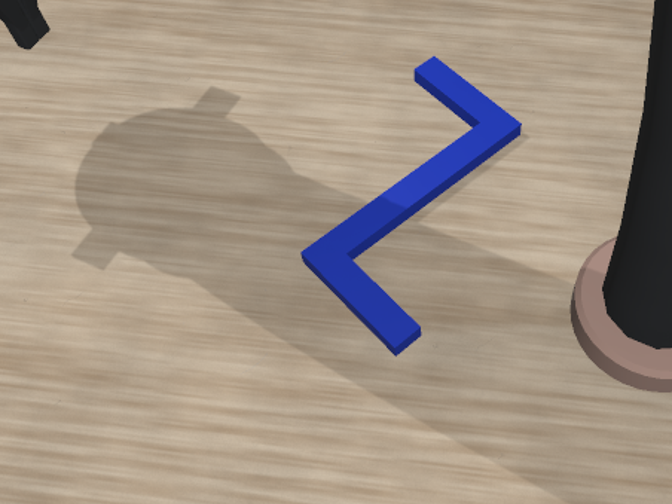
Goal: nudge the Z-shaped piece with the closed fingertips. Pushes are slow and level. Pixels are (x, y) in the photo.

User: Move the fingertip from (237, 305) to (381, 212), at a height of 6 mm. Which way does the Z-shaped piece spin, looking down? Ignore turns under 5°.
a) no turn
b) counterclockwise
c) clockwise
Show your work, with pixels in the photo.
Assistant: In the photo, it goes mostly right.
The center of mass is at (417, 190).
The push's line passes through the center of mass.
Pushing right, through the center of mass, slides it with almost no turn.
Answer: a
